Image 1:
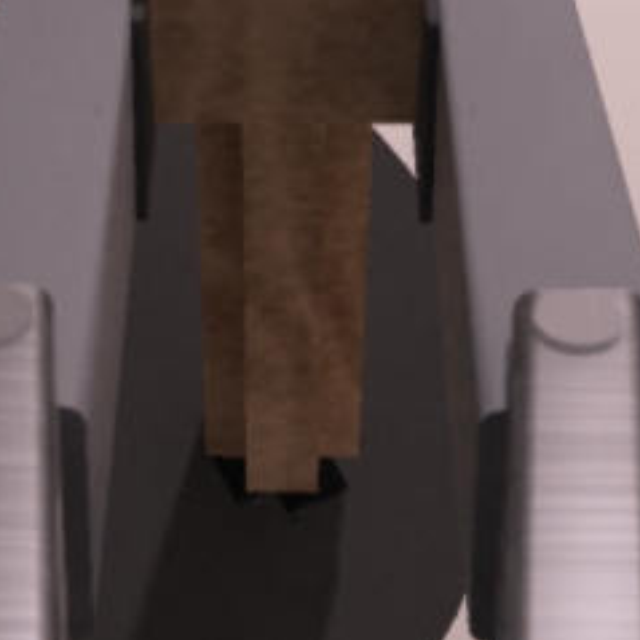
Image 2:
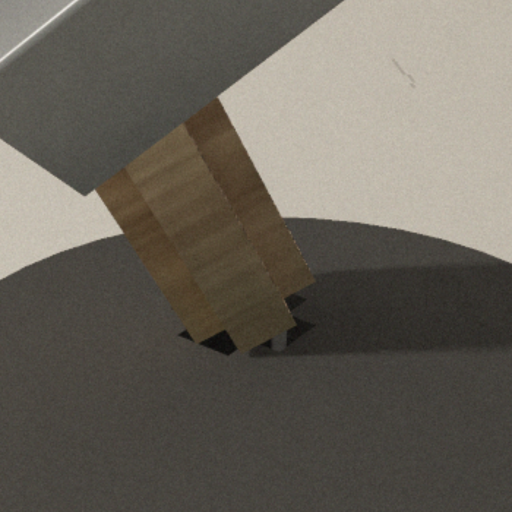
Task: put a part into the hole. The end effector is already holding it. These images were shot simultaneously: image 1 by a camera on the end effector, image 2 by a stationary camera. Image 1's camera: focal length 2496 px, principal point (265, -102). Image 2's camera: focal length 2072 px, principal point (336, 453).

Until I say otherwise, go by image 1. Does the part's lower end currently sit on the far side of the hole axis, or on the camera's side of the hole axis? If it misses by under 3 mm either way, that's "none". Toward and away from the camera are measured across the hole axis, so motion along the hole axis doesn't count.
none
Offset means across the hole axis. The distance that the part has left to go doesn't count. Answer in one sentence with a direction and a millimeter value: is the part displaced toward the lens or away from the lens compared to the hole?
It is displaced 1.0 mm toward the lens.
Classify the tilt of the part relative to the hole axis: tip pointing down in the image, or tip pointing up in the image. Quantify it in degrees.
down, 31.2 deg
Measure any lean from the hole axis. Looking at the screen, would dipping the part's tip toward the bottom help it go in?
No
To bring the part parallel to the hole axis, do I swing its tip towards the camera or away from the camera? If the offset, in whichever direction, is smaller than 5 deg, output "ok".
ok
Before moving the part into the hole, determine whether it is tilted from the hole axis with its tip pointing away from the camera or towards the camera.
away
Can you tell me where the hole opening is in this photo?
(283, 437)
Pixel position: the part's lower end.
(282, 427)
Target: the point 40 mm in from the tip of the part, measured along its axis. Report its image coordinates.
(284, 110)
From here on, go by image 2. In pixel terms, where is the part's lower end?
(245, 290)
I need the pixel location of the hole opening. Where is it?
(243, 317)
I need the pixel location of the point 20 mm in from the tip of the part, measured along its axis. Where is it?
(174, 171)
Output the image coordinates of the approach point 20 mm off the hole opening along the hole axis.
(244, 130)
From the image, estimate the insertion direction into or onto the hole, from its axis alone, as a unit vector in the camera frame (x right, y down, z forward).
[-0.03, 0.82, 0.58]
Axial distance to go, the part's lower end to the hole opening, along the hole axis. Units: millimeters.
3.8 mm
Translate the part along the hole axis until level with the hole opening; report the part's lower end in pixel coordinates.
(244, 324)
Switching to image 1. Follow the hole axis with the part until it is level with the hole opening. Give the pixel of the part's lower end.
(269, 433)
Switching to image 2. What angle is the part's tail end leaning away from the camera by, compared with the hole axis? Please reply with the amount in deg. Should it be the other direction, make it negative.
-26.0
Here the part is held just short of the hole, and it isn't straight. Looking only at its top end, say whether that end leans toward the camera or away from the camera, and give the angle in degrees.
Toward the camera, 26.0°
